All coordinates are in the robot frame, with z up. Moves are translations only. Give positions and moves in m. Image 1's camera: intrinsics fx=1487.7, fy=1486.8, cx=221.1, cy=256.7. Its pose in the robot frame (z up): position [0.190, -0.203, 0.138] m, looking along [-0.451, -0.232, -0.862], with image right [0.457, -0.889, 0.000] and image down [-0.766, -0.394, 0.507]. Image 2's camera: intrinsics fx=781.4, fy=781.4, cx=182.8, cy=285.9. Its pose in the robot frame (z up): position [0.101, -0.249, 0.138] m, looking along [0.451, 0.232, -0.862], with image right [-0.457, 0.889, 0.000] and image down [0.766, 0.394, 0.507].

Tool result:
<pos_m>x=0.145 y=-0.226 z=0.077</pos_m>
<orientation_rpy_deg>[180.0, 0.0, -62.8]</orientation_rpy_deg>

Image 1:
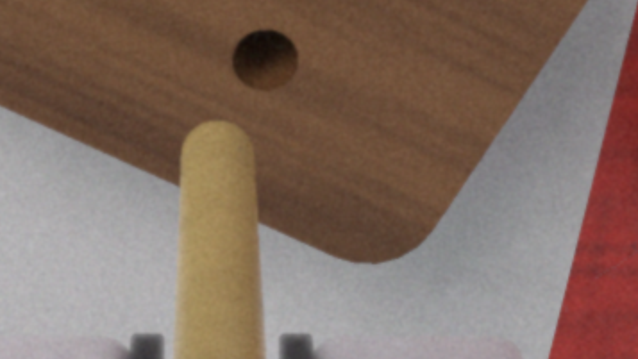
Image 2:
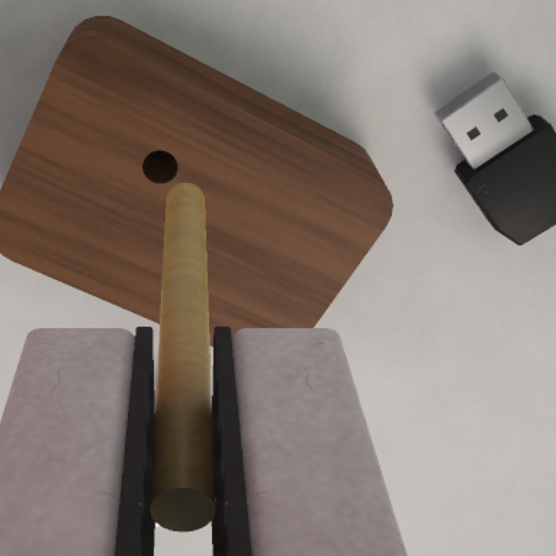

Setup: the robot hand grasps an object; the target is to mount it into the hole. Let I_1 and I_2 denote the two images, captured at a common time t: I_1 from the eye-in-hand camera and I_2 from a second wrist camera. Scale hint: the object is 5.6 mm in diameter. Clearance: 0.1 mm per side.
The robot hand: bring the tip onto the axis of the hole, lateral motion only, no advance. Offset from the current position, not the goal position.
x=0.003 y=-0.003 z=0.000

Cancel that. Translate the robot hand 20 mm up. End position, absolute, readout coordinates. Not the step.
x=0.145 y=-0.226 z=0.097

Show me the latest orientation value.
[180.0, 0.0, -62.8]
